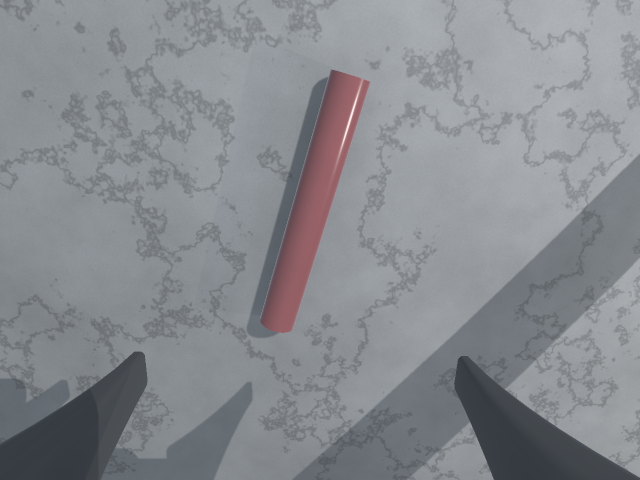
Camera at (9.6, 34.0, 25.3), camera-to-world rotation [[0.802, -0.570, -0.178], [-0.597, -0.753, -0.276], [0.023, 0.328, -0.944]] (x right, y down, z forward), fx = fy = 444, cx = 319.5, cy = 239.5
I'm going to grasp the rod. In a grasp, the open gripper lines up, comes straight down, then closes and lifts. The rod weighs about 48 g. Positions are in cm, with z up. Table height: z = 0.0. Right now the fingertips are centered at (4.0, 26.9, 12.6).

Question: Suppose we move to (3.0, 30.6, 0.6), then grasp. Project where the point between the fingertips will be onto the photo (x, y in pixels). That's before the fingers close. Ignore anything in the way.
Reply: (253, 209)

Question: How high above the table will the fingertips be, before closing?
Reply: 0.6 cm

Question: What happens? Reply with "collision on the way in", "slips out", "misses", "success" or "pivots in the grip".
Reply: success

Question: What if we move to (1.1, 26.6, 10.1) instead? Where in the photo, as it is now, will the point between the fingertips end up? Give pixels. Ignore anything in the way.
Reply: (251, 374)

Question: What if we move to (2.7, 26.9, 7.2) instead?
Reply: (282, 311)

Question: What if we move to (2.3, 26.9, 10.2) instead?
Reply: (269, 354)

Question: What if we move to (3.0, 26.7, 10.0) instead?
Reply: (287, 346)

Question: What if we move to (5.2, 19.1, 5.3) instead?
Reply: (410, 372)

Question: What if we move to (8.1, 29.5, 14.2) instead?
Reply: (363, 260)

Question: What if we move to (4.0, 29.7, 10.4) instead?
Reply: (258, 281)
